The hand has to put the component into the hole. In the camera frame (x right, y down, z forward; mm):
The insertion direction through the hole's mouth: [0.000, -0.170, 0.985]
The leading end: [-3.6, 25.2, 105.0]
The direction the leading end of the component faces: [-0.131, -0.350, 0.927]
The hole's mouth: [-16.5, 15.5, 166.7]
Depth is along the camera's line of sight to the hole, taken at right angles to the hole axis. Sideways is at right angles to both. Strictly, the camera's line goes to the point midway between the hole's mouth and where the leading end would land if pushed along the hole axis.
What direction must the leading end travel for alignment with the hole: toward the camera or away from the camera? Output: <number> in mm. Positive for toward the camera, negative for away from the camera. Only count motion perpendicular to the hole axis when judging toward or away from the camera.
-3.8
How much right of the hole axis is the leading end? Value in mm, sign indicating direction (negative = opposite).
12.3
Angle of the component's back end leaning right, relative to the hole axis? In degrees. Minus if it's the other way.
10
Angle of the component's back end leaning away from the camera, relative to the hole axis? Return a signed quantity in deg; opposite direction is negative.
9
